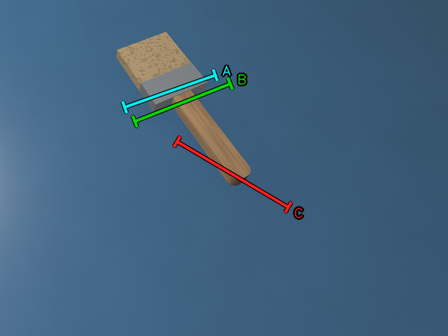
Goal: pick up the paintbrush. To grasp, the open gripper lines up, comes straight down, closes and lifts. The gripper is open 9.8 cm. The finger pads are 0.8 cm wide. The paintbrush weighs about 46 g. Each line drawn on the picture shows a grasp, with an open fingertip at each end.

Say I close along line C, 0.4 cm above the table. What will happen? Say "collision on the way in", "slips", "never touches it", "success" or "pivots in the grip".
slips
